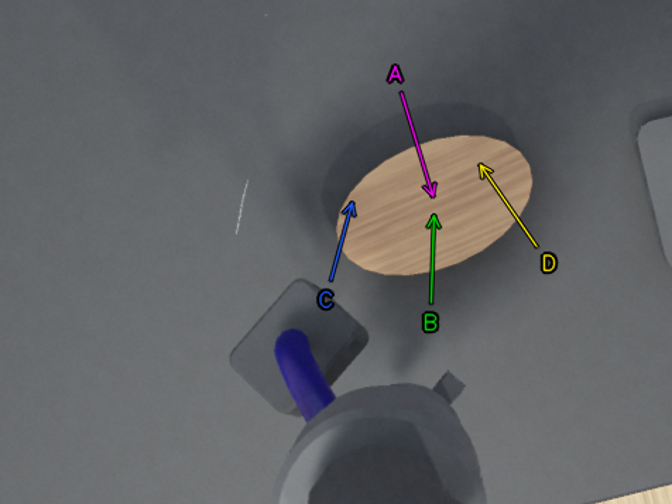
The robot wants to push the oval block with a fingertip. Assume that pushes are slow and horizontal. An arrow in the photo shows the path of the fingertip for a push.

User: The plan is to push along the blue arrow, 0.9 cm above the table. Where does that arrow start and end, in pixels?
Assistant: From [330, 280] to [352, 203]

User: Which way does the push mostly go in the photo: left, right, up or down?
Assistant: up

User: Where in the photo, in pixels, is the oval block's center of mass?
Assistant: [434, 205]

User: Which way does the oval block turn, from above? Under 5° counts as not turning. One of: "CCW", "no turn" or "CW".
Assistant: CW
